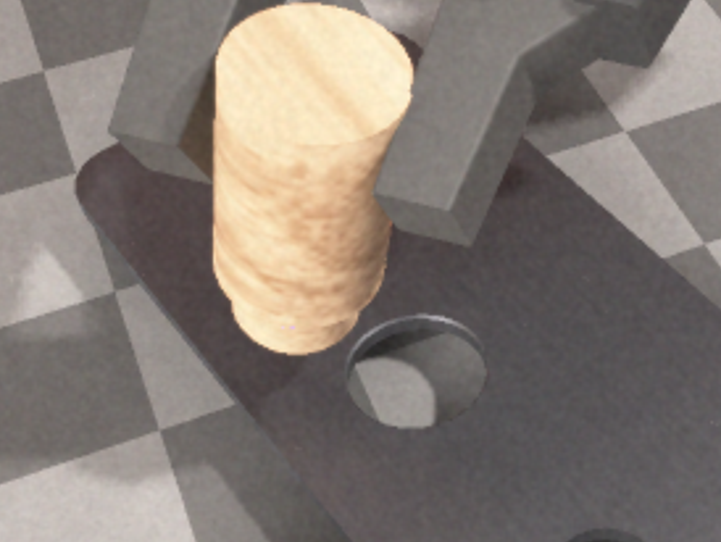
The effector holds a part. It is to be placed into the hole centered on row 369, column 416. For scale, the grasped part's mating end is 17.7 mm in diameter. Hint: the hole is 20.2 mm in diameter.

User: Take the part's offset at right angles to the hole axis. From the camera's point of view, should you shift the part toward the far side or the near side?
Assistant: The near side
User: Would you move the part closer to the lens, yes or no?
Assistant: Yes
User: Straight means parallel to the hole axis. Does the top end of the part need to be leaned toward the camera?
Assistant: No
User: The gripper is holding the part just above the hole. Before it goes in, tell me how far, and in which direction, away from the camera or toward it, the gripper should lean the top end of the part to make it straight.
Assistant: 7 degrees, away from the camera
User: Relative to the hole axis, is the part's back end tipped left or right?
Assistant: right
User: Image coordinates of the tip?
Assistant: (296, 304)
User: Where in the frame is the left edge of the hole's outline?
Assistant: (347, 382)
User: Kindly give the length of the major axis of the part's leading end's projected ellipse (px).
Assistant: 122 px
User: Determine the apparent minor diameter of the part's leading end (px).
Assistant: 97 px
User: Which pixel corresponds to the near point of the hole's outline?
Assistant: (428, 424)
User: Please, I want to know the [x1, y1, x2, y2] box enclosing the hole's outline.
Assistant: [346, 316, 486, 426]
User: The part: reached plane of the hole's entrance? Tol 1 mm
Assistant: no
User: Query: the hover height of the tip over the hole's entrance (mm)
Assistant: 11.7 mm
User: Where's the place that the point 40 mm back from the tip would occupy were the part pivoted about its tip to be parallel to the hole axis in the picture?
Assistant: (247, 84)
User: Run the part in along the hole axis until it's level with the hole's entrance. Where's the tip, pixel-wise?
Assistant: (308, 357)
